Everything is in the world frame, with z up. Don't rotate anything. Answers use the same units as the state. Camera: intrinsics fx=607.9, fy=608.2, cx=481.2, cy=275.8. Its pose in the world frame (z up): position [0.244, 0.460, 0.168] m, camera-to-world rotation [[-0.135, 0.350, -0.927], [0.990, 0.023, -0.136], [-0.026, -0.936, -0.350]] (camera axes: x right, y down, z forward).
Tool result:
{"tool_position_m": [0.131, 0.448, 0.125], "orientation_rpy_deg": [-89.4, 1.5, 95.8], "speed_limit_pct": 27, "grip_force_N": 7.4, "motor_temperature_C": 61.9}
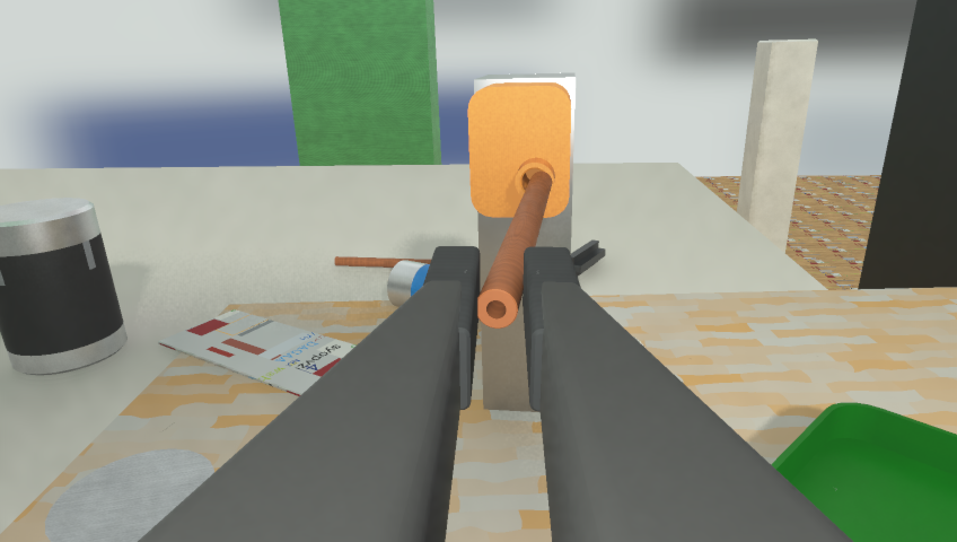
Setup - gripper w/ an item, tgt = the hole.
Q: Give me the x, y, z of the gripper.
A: [0.131, 0.448, 0.125]
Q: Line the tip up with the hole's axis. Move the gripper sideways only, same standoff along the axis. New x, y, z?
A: [0.131, 0.445, 0.123]
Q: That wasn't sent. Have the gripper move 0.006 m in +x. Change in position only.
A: [0.006, 0.000, 0.000]
